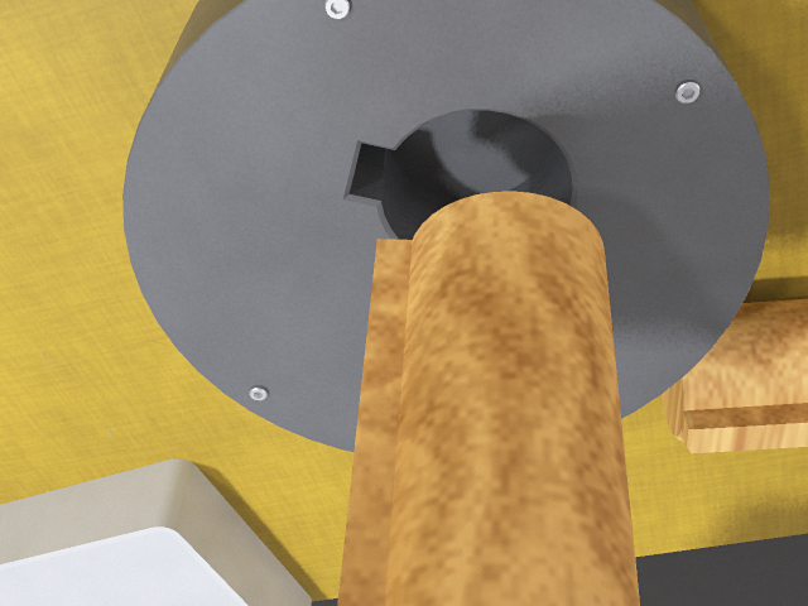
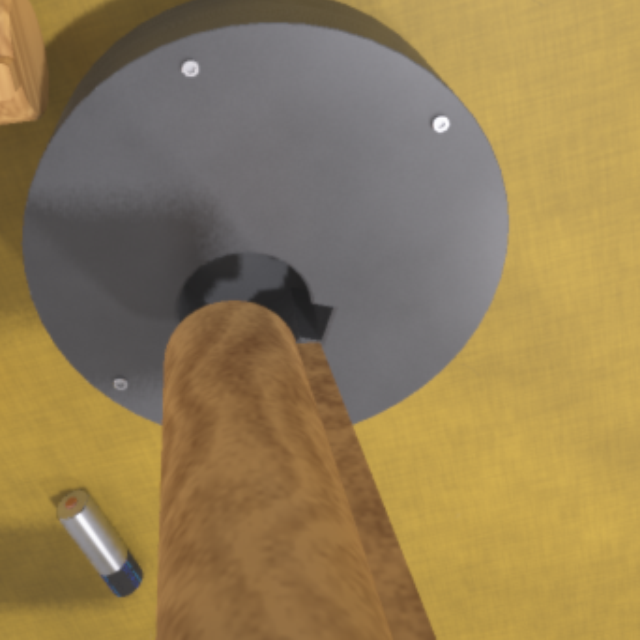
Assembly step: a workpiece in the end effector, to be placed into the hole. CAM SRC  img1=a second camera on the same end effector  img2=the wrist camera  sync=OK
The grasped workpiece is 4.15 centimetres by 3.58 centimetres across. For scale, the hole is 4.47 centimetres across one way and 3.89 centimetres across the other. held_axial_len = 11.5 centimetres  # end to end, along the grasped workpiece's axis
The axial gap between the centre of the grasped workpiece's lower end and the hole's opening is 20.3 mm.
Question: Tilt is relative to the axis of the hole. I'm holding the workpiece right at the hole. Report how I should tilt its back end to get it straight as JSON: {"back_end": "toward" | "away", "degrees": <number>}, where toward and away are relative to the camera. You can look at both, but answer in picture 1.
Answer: {"back_end": "toward", "degrees": 10.2}
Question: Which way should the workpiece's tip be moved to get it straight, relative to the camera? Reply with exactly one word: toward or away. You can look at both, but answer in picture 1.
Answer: away
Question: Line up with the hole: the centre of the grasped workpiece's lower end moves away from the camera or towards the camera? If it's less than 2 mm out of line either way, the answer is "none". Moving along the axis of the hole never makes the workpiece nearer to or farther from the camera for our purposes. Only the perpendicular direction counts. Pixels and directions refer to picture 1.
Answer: none
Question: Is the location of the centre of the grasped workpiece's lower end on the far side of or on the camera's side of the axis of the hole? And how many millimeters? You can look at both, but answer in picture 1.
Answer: Camera's side, 0.6 mm
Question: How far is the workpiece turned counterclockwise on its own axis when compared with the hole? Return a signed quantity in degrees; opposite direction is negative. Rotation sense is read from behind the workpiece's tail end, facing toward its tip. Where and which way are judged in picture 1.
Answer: 13.9
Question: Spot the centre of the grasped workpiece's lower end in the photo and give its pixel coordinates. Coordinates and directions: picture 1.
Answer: (505, 256)
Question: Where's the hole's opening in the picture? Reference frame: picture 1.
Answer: (476, 198)
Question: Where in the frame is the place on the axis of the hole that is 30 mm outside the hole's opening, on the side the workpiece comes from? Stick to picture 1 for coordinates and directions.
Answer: (482, 294)
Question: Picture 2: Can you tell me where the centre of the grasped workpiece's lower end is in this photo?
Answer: (231, 360)
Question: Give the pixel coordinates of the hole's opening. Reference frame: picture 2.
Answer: (245, 311)
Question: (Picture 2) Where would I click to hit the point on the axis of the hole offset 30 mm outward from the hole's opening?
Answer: (250, 380)
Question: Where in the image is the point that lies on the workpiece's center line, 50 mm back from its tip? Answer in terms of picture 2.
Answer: (248, 479)
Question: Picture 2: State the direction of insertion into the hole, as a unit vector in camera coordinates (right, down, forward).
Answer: [-0.04, -0.45, 0.89]
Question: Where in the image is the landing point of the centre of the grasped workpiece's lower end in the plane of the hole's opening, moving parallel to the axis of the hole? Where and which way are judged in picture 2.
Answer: (229, 315)
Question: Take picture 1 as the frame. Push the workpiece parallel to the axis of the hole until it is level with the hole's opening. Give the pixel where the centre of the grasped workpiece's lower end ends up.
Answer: (499, 193)
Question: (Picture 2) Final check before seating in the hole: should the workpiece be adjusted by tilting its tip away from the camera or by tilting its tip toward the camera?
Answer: It should be adjusted by tilting its tip 10.4° toward the camera.
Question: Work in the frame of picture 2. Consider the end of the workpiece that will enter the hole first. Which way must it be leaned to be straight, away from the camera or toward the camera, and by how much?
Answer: Toward the camera, 10.4°
